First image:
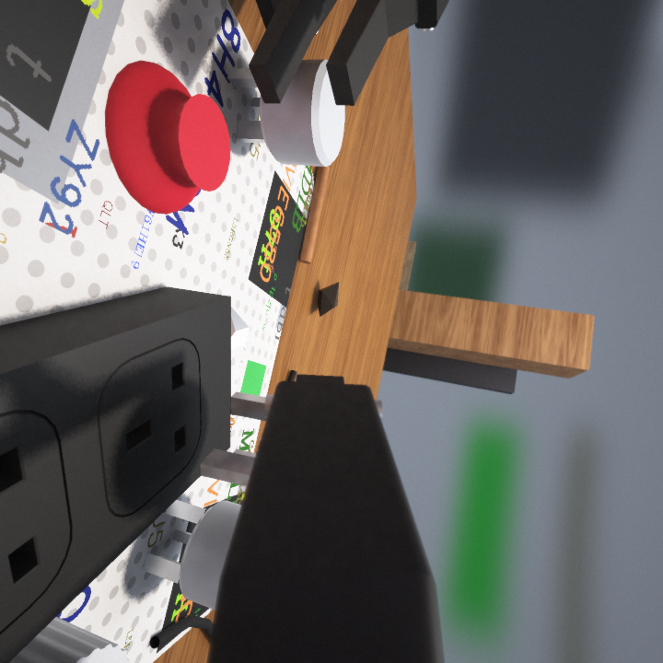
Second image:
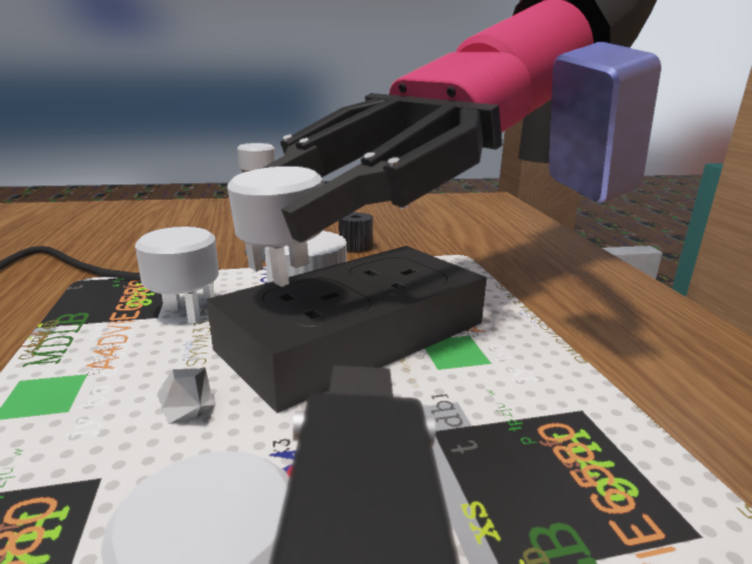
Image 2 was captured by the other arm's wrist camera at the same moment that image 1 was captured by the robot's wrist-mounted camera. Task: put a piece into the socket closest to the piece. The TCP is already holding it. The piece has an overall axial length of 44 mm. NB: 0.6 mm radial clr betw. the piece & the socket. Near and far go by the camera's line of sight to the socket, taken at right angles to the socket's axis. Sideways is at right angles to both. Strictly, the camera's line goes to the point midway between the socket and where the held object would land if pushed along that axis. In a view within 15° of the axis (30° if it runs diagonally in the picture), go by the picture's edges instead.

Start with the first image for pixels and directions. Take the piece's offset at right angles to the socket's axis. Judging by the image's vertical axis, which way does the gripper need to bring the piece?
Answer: Up
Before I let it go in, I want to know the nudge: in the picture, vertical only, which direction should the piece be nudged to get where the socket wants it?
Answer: Up
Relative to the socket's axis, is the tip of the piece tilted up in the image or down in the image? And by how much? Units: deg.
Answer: Down, 2°
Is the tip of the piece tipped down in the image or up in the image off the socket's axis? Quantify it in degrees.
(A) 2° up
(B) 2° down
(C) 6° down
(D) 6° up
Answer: B
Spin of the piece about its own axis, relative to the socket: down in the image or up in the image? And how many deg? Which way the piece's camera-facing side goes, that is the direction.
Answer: Down, 1°
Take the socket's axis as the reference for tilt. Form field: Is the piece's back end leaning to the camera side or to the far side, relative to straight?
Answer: The back end leans 4° to the far side.
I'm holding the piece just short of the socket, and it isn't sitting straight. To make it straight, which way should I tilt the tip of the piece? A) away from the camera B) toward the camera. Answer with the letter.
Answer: A
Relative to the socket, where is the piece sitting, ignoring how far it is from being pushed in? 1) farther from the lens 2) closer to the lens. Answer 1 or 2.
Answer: 1
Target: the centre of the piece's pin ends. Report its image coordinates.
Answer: [218, 447]
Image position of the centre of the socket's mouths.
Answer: [159, 422]
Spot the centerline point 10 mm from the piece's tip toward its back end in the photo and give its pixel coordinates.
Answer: [248, 453]
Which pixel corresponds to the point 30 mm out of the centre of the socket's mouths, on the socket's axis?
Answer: [250, 446]
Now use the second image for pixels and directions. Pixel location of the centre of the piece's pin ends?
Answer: [286, 270]
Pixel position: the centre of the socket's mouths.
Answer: [316, 299]
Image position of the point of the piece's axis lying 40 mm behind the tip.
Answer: [275, 184]
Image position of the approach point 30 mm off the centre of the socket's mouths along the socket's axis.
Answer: [314, 238]
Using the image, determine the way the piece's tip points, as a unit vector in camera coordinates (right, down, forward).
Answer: [0.04, 0.90, 0.43]
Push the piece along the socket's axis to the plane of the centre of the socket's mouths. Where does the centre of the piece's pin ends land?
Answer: [288, 297]
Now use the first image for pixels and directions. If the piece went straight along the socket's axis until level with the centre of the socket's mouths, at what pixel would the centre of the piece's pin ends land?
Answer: [180, 437]
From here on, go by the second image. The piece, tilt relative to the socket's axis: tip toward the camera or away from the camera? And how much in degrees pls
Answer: Away, 2°
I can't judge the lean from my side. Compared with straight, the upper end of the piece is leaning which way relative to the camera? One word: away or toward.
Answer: toward
